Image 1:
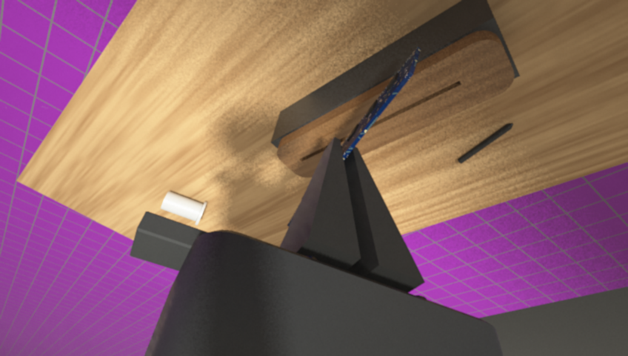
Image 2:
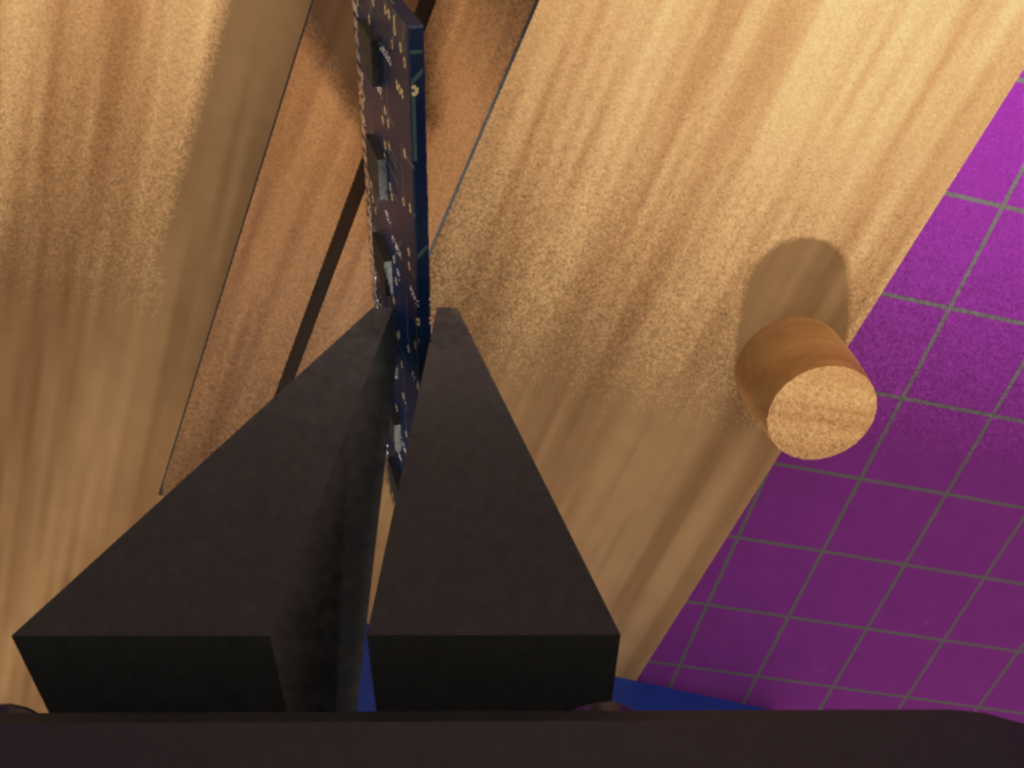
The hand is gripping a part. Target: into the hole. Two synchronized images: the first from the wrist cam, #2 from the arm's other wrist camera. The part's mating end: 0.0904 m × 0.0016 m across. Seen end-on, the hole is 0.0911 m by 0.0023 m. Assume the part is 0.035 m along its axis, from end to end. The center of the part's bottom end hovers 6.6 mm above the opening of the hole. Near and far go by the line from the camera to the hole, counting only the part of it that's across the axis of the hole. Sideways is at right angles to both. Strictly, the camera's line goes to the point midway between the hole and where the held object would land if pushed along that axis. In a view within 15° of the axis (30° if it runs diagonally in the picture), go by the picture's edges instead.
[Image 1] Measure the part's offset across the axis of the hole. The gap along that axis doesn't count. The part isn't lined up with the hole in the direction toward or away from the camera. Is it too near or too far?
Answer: Too near
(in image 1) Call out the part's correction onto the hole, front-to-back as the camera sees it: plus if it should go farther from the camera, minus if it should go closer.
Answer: +4.3 mm
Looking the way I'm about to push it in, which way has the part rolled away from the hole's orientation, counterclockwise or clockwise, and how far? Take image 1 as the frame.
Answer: Counterclockwise, 24°.
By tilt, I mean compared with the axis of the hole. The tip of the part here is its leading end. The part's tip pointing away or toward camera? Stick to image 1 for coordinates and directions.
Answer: away
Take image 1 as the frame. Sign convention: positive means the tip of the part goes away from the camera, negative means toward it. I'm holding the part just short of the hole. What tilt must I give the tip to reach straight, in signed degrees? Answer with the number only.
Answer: -15
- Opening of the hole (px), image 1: (369, 126)
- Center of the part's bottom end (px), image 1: (356, 128)
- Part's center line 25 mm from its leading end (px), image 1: (343, 153)
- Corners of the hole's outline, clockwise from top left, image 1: (301, 158), (455, 82), (457, 86), (304, 160)
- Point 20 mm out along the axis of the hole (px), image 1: (367, 155)
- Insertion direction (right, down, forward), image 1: [0.14, -0.75, 0.65]
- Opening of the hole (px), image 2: (334, 251)
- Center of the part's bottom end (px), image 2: (376, 270)
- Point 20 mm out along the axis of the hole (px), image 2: (313, 301)
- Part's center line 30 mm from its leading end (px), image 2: (418, 381)
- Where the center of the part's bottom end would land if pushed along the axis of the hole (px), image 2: (380, 255)
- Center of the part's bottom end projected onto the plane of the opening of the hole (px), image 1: (357, 119)
